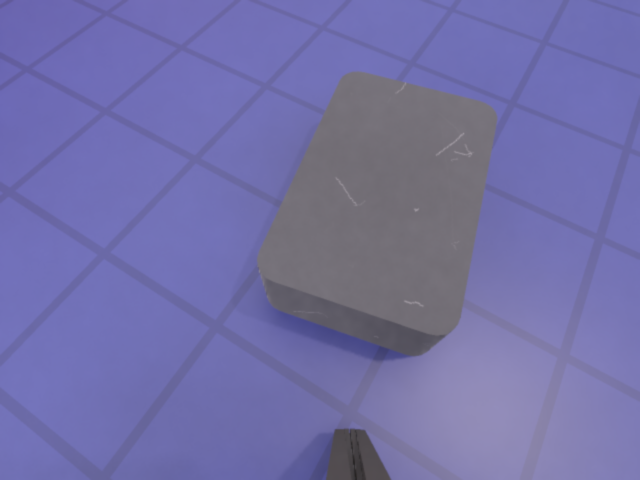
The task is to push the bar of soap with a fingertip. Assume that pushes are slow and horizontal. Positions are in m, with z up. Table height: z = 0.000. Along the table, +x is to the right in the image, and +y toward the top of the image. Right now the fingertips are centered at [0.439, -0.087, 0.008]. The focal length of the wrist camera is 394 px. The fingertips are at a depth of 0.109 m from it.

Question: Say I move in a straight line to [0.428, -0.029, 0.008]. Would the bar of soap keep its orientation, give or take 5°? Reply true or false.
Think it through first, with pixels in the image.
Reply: The push goes from [349, 434] to [312, 248].
In the image, it goes mostly up.
The center of mass is at [383, 201]. Projected to the push's height, it's at [381, 210].
The push's line passes left of the center of mass.
Pushing up, left of the center of mass, turns it clockwise.
Answer: false

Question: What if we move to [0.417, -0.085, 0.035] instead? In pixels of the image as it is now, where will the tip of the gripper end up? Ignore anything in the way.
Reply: [257, 419]

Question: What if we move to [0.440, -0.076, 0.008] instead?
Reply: [351, 393]
